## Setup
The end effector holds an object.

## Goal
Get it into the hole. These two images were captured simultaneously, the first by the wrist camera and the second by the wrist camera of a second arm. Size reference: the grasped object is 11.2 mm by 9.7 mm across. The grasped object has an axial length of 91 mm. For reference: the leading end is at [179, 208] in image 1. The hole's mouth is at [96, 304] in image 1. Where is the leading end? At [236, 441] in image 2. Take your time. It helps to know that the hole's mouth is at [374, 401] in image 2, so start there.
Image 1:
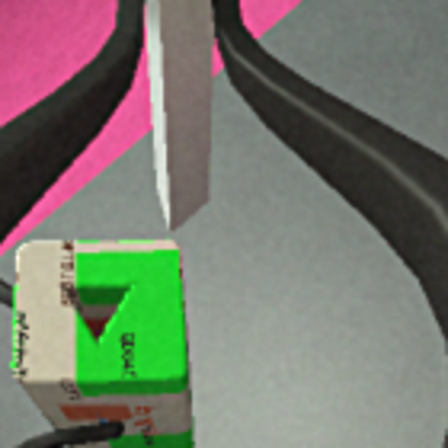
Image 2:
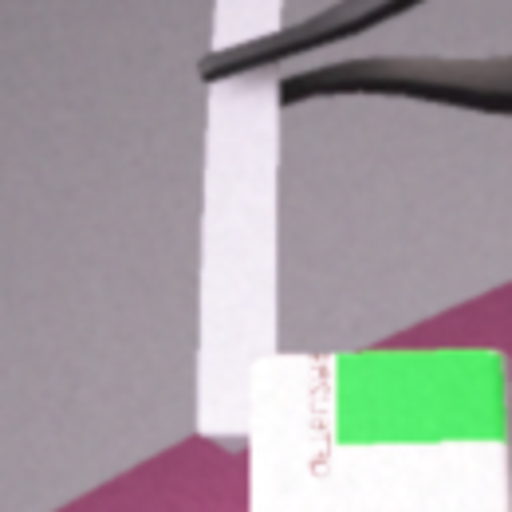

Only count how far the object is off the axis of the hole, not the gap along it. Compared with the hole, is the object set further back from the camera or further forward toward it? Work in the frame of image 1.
Further back
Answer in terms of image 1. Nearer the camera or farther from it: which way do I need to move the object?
Nearer the camera.
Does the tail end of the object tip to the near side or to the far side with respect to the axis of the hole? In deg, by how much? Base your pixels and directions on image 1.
far side, 1 degree
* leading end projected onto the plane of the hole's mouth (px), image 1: [179, 210]
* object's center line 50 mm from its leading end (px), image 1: [174, 63]
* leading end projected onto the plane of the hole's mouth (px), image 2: [236, 447]
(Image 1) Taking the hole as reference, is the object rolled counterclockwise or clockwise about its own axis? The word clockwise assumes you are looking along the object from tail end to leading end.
clockwise
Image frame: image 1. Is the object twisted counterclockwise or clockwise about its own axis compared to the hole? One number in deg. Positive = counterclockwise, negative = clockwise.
-18
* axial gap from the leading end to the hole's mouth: 0.9 mm
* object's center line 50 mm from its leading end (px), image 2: [240, 156]
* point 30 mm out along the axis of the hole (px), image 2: [370, 202]
